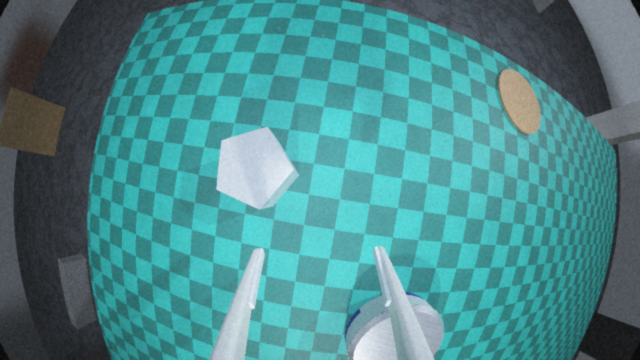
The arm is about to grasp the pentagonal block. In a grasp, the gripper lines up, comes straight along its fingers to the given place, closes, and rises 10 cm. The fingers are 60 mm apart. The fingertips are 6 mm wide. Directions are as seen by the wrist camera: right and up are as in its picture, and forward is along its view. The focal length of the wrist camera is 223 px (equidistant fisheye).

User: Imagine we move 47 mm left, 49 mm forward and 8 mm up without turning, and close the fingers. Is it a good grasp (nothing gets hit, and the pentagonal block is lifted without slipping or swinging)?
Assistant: No

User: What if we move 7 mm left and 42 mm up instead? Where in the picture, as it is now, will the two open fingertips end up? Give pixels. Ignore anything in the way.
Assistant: (250, 175) and (362, 173)

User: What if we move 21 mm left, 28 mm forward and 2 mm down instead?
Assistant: (244, 239) and (332, 240)
